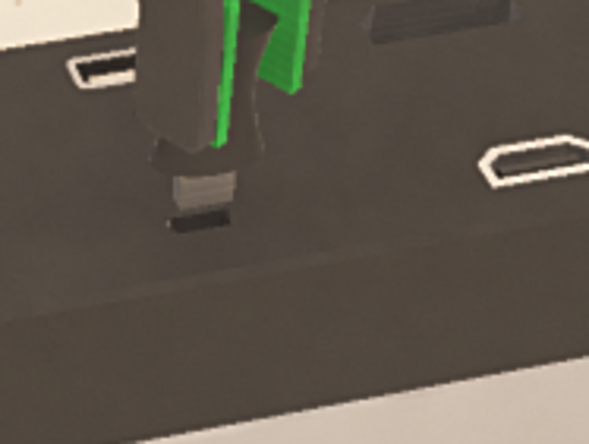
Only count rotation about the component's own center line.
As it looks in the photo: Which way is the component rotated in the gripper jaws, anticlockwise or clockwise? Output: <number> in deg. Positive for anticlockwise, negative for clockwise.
-31

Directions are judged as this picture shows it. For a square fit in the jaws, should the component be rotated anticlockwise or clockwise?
anticlockwise

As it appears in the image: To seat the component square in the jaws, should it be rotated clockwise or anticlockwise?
anticlockwise

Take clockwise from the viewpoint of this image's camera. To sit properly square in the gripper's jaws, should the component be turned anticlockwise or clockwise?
anticlockwise
